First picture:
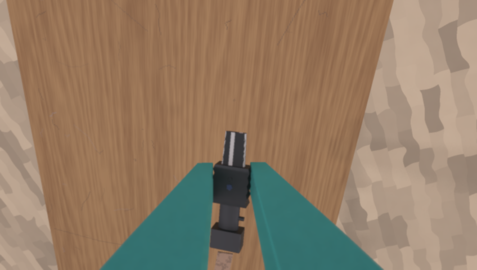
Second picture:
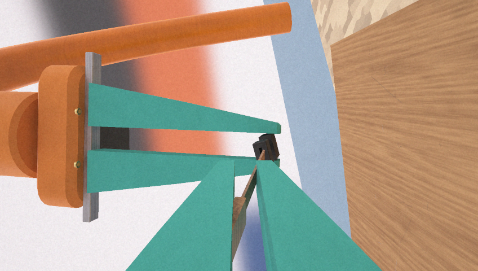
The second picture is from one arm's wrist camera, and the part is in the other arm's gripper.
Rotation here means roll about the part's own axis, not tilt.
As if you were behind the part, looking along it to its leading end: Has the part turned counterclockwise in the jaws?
No
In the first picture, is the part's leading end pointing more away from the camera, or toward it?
Away
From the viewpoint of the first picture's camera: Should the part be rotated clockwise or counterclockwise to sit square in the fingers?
Counterclockwise
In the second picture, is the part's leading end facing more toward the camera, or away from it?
Toward
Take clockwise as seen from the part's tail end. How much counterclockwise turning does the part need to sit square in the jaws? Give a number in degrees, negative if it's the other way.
16
